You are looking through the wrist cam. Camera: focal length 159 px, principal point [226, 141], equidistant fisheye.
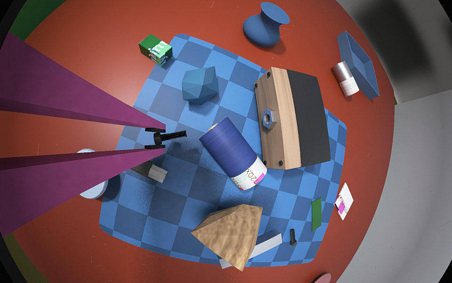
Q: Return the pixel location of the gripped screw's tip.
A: [186, 133]

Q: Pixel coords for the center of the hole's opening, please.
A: [266, 118]

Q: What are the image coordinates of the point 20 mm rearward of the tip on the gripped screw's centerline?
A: [160, 138]

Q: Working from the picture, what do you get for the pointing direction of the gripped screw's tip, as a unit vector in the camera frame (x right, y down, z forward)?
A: [0.94, -0.19, 0.29]

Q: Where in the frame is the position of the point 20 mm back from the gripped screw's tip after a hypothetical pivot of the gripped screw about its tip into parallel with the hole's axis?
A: [160, 134]

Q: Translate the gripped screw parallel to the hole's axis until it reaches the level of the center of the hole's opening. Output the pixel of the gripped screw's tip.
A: [269, 130]

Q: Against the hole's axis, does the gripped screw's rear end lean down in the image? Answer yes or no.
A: yes

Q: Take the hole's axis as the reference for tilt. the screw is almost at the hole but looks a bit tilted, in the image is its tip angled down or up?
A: its tip is angled up.

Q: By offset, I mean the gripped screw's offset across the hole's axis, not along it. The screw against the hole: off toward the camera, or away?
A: toward the camera

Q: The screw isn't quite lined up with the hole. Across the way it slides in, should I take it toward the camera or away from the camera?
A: away

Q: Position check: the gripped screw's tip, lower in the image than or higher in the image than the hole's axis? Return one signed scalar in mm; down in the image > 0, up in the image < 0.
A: 10.5
